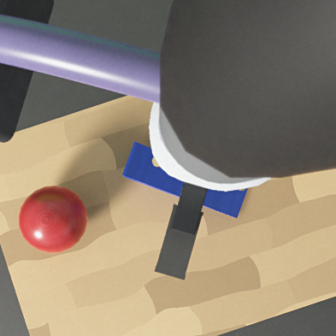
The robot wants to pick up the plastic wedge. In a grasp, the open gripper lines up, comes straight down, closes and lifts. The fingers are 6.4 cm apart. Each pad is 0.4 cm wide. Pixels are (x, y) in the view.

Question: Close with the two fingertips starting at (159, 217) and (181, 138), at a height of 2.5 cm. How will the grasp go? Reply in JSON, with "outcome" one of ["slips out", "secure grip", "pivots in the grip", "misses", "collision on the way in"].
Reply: {"outcome": "secure grip"}
